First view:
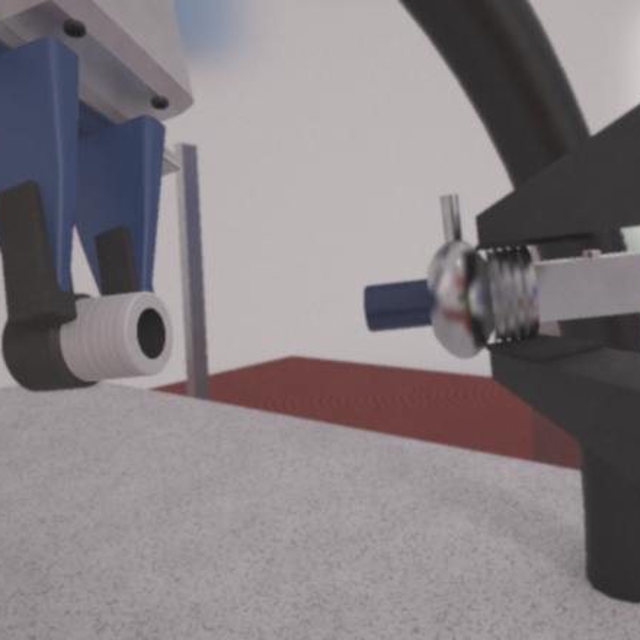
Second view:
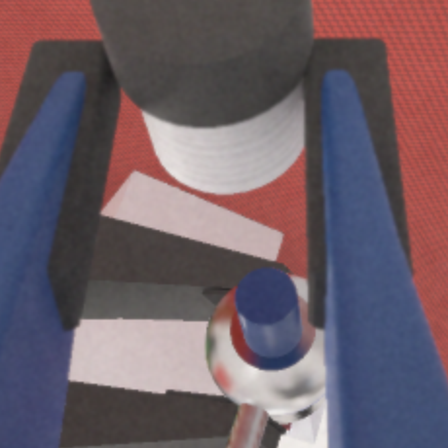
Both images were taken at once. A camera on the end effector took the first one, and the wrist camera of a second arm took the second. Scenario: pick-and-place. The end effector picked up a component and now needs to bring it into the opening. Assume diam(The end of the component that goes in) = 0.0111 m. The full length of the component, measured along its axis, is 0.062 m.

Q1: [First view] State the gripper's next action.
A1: It's lined up and straight, so guide it straight in.
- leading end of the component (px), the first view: x=368, y=308
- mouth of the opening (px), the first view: x=151, y=333
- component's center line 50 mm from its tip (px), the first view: x=586, y=285
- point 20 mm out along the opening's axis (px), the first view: x=231, y=325
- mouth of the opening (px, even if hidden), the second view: x=230, y=125
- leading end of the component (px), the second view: x=265, y=295
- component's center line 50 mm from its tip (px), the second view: x=286, y=390
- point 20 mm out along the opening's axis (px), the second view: x=246, y=200
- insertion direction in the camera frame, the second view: [-0.07, -0.60, -0.80]
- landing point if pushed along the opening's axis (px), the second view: x=229, y=129
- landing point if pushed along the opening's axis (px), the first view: x=151, y=331
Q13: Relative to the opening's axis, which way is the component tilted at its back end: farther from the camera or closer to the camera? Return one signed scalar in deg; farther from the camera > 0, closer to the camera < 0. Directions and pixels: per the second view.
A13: 0
